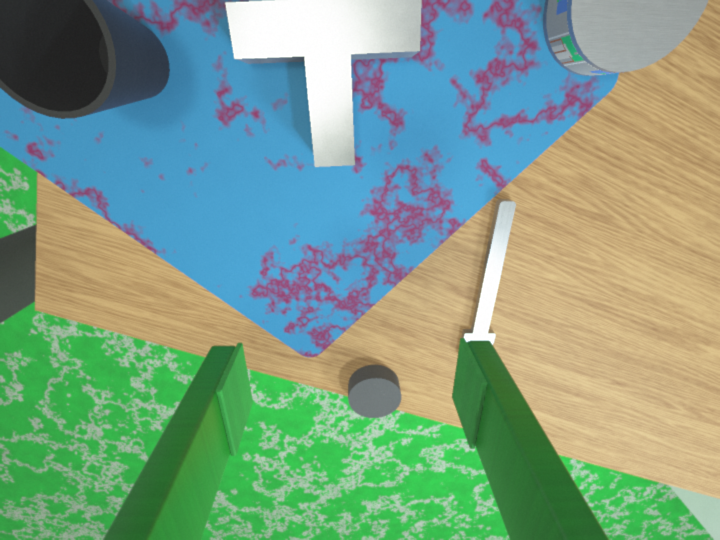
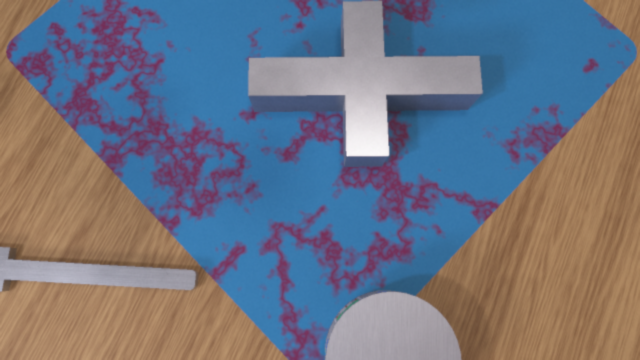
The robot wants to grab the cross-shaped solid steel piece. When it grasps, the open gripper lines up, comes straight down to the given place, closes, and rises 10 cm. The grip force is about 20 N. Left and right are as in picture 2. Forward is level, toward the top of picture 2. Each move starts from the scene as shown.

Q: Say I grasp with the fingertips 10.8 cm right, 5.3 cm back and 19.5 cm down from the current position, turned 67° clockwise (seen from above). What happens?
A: It slips out as the fingers close.

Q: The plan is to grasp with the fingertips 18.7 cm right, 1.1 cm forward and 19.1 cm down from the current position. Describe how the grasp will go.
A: It swings in the fingers, since they grip too far from its center of mass.

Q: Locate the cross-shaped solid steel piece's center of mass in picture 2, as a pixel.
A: [362, 85]
